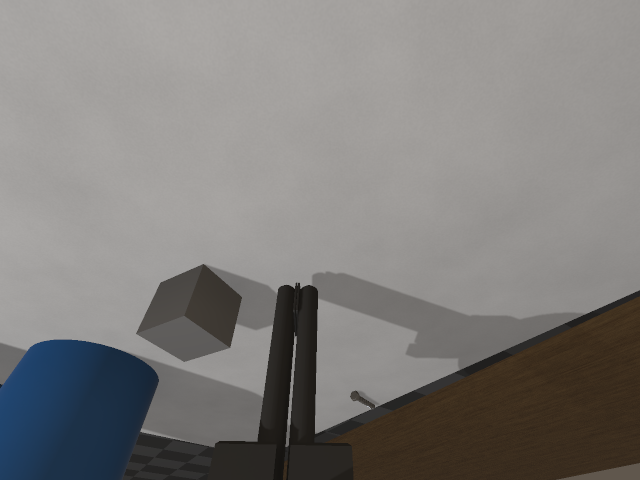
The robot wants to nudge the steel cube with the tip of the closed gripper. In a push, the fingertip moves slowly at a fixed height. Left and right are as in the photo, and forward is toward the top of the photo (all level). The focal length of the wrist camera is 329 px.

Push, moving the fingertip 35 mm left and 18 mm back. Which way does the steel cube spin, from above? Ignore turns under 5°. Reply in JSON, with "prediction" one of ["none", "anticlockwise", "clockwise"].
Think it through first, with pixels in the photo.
The push goes from (298, 296) to (229, 317).
In the photo, it goes mostly left.
The center of mass is at (193, 313).
The push's line passes below the center of mass.
Pushing left, below the center of mass, turns it clockwise.
Answer: {"prediction": "clockwise"}

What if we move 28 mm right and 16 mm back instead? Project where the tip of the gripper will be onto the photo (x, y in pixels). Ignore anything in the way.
(357, 317)

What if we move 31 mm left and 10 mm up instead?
(226, 313)
